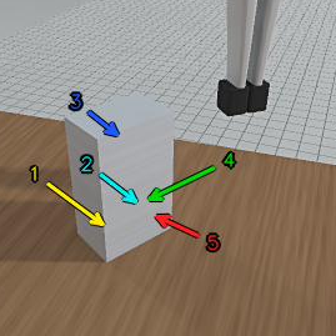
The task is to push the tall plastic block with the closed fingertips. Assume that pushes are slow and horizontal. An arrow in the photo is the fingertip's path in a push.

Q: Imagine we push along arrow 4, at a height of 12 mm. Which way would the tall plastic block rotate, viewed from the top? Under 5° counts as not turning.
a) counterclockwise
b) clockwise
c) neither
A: c
